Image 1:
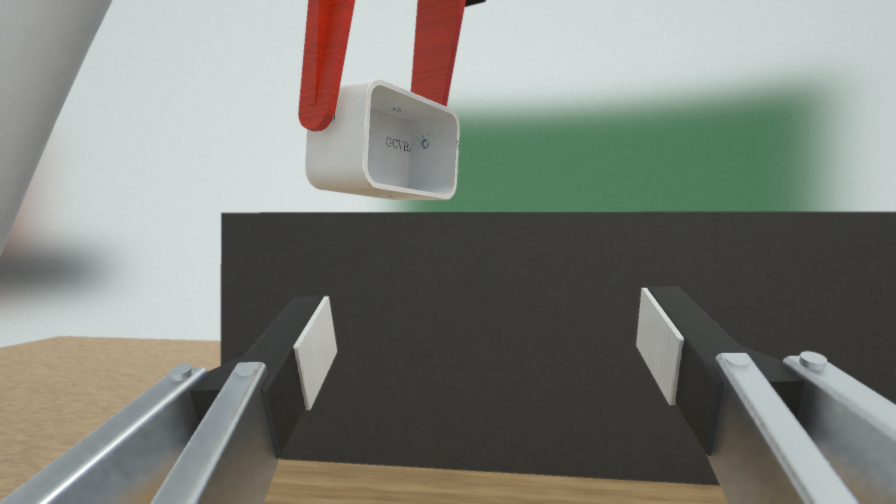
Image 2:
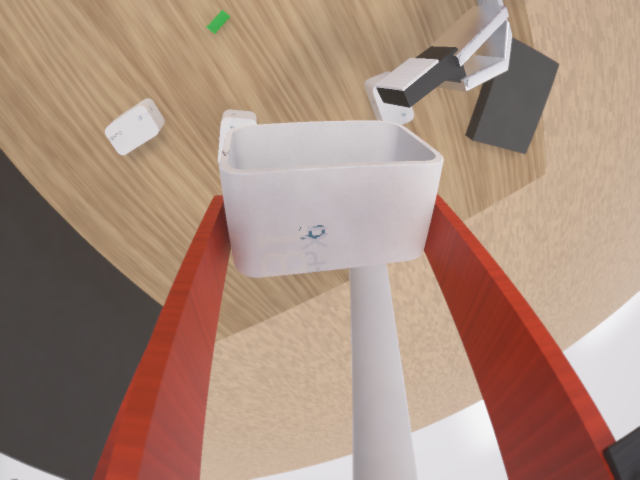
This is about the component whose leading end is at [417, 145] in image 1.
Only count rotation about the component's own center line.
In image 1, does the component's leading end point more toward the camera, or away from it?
toward
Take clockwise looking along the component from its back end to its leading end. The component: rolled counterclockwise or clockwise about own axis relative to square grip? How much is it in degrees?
6 deg clockwise
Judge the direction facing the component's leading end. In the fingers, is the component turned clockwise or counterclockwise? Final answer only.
counterclockwise
